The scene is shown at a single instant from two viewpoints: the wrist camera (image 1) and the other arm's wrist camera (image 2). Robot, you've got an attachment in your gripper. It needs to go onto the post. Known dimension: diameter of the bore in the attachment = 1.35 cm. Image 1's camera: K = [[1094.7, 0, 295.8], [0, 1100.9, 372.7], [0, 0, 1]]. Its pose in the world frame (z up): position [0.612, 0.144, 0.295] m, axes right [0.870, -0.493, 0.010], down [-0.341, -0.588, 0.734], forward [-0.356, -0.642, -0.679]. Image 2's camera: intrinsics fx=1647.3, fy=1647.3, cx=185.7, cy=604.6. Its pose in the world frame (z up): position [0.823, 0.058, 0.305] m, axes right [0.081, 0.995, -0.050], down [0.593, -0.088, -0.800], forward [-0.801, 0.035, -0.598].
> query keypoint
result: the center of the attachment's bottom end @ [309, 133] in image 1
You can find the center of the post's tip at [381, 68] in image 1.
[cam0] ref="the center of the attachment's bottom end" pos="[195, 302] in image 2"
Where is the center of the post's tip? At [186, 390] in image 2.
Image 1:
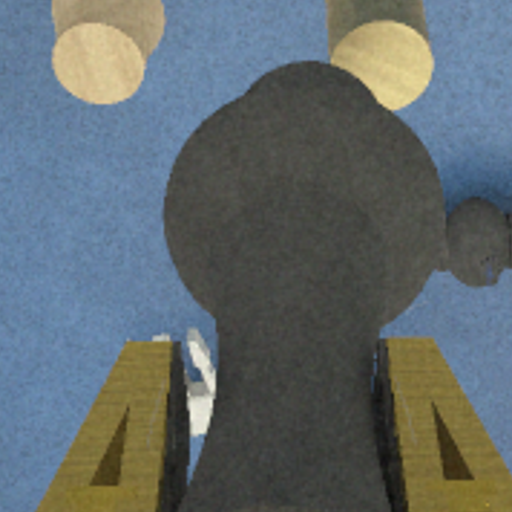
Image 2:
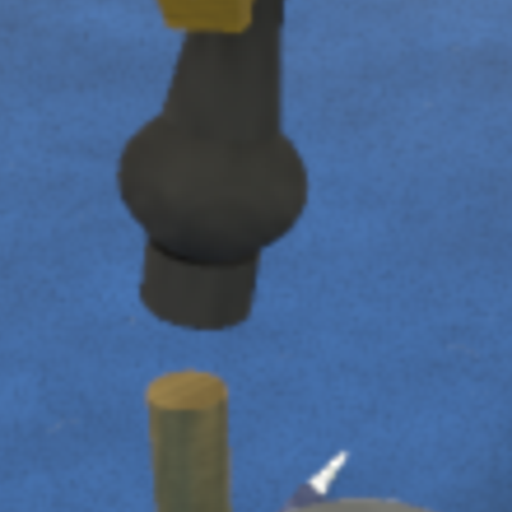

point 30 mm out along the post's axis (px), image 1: [398, 218]
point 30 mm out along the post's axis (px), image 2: [177, 219]
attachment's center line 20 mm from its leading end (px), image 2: [211, 190]
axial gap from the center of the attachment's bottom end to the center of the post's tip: 11.1 mm
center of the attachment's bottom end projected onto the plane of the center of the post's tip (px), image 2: [198, 362]
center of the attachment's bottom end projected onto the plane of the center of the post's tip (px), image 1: [307, 83]
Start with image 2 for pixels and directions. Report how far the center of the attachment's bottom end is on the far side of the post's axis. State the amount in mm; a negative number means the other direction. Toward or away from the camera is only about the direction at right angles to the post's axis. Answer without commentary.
9.4
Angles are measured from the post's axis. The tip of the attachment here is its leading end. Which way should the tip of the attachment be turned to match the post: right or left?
Right
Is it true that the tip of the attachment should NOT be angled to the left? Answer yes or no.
yes
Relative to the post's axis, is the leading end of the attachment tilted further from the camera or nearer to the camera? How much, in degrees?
2.0° further
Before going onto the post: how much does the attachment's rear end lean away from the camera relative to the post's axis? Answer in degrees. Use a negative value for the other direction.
-2.0
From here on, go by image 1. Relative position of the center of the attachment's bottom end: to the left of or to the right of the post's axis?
left
